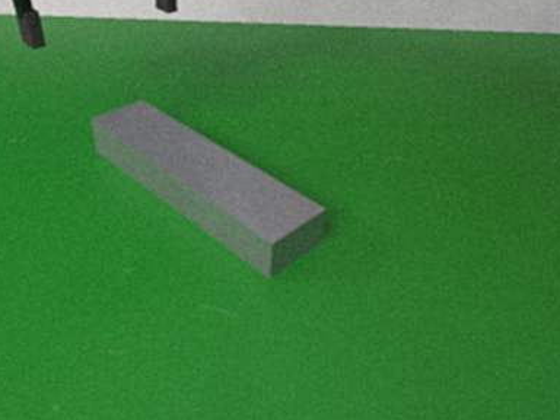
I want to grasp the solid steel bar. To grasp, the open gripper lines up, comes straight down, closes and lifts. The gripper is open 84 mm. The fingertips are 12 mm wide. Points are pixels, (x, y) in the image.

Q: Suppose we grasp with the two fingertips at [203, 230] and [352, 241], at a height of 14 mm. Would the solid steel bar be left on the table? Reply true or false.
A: true
